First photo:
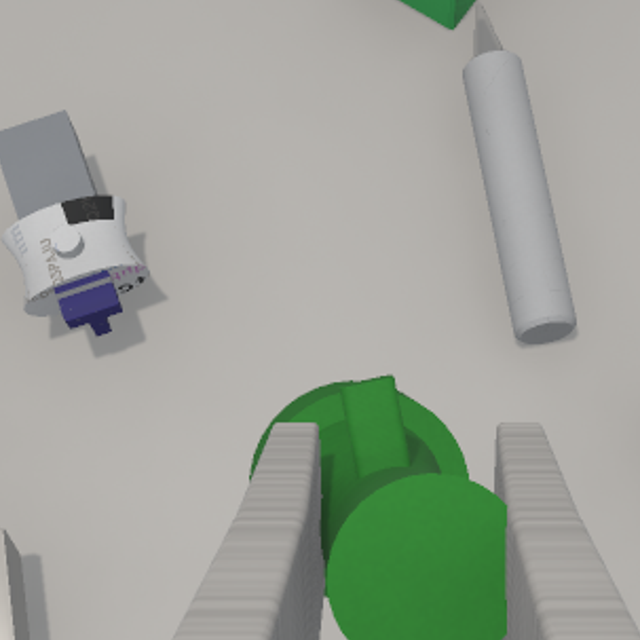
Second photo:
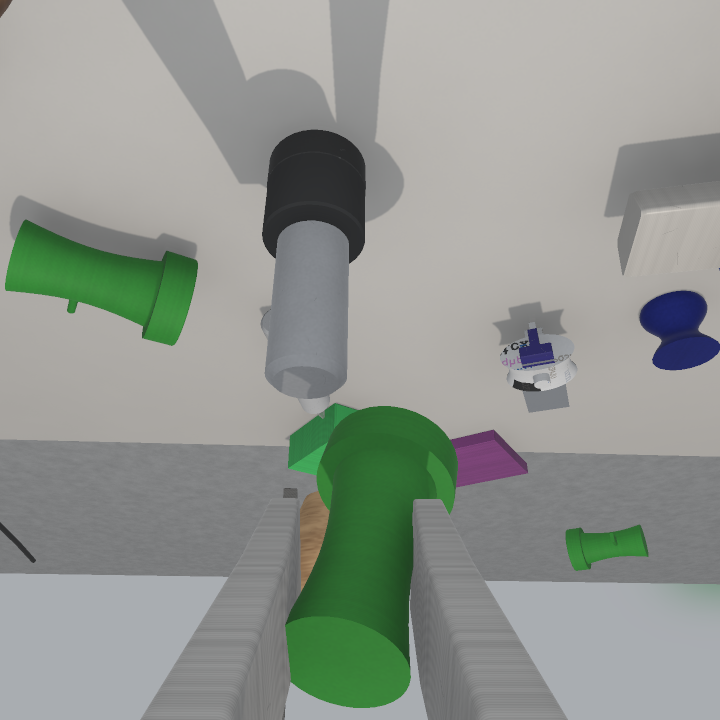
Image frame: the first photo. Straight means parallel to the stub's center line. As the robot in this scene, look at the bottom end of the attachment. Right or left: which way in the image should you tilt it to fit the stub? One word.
right

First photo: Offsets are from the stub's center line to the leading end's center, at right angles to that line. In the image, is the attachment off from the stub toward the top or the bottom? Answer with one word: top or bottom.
top

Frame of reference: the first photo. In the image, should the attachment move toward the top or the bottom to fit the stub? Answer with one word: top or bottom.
bottom

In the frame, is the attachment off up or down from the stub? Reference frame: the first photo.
up

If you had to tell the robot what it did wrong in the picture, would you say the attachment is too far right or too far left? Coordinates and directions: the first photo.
I'd say it's too far left.

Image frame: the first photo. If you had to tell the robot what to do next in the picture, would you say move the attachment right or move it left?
I'd say move it right.

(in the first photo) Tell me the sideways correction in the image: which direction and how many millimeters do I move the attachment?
Right, 18.9 mm

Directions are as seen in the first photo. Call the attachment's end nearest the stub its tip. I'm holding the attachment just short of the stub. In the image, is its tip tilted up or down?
Up
